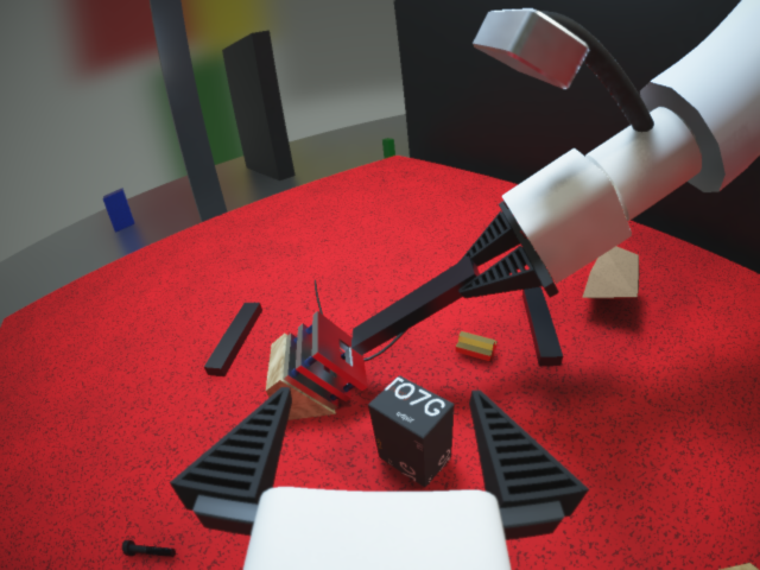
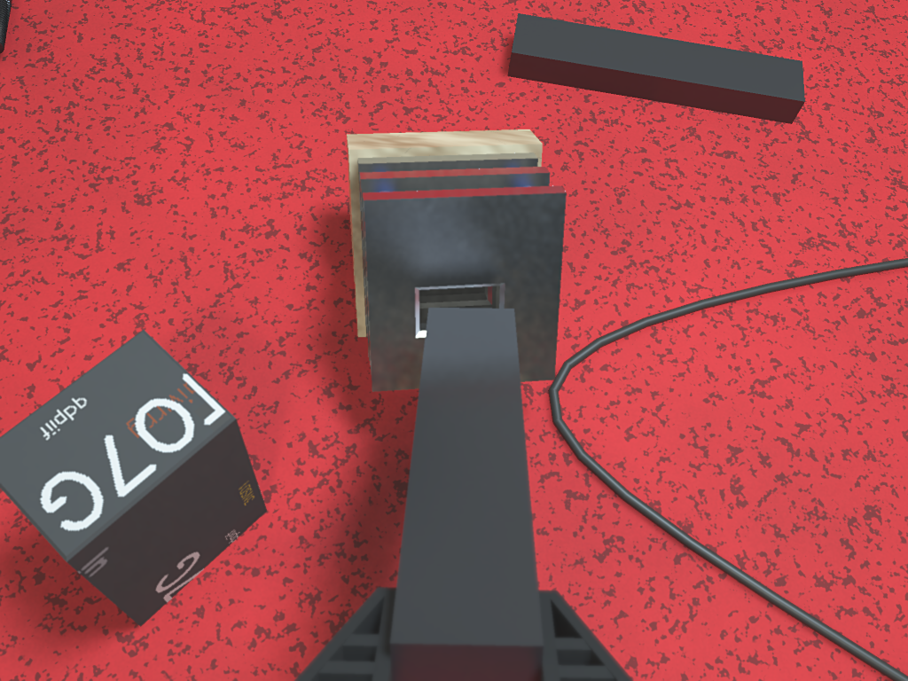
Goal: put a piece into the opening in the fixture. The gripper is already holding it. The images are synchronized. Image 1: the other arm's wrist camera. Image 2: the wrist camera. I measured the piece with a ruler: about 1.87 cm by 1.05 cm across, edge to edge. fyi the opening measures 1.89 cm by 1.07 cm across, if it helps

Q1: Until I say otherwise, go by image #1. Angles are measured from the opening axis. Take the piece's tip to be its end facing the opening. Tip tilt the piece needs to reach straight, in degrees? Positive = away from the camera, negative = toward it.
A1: -7°

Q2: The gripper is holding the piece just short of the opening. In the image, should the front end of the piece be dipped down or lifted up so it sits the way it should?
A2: down

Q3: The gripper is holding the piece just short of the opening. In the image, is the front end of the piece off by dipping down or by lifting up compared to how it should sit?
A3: up

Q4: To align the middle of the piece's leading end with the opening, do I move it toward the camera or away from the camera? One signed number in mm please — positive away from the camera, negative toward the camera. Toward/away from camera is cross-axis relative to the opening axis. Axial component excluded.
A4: -0.3

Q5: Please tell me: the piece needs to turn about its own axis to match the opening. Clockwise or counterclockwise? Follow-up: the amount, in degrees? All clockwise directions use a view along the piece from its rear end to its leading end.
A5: 0°
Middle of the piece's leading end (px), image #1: [356, 342]
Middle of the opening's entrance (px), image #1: [345, 352]
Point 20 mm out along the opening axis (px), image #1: [366, 336]
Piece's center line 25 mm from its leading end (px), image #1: [384, 325]
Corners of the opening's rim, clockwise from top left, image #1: [339, 339], [350, 347], [351, 365], [341, 357]
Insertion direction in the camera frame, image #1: [-0.75, 0.60, 0.27]
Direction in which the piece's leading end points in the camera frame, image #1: [-0.77, 0.51, 0.40]
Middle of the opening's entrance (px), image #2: [460, 310]
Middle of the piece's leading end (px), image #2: [471, 329]
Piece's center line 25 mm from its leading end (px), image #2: [470, 386]
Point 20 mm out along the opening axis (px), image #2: [473, 349]
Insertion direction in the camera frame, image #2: [-0.14, -0.45, 0.88]
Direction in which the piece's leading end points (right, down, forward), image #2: [0.02, -0.46, 0.89]
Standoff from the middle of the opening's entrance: 11.5 mm
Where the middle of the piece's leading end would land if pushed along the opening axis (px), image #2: [463, 308]
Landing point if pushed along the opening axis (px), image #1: [345, 350]
